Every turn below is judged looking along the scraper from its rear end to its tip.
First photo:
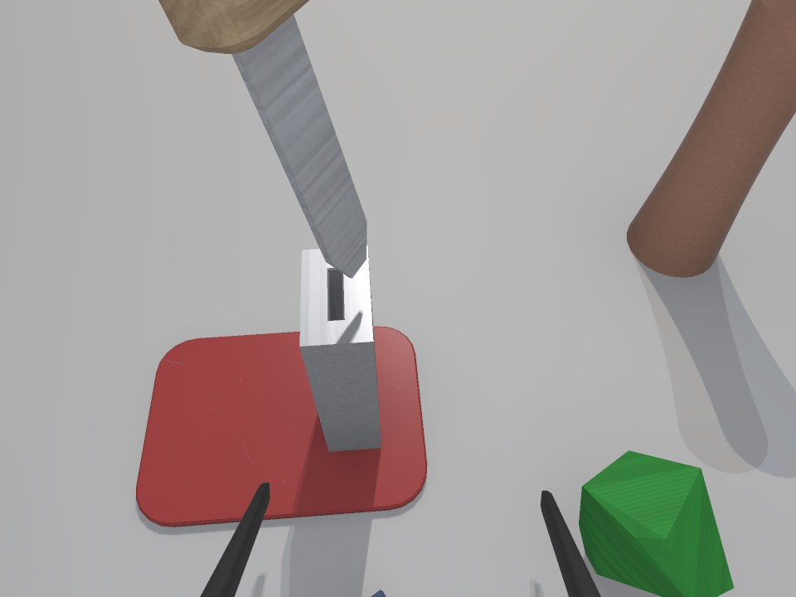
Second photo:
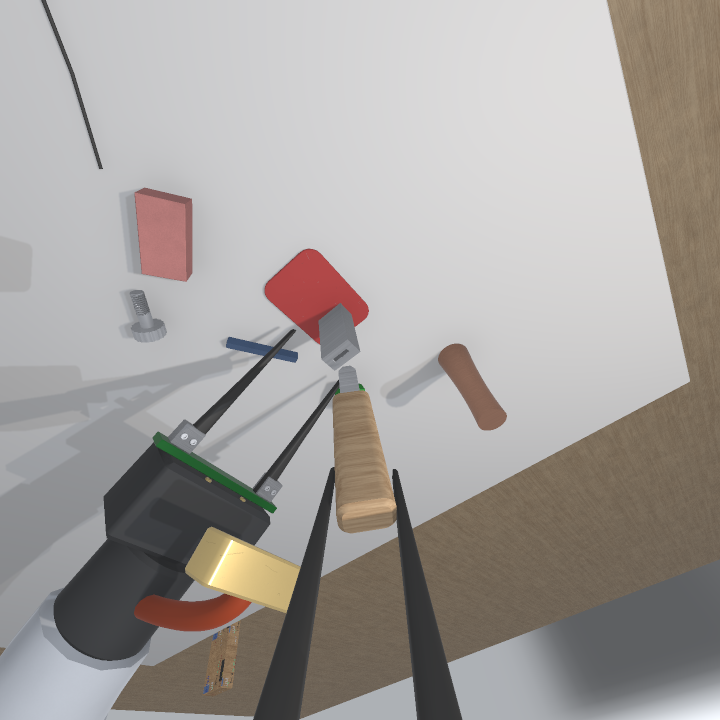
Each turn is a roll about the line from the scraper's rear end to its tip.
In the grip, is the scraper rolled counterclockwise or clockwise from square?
Counterclockwise
